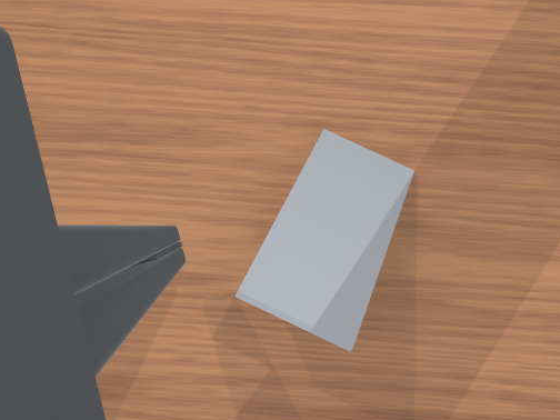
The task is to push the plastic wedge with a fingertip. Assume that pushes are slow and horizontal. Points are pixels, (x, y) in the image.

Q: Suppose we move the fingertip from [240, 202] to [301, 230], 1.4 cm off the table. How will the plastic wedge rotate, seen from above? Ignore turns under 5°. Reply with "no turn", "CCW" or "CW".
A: no turn
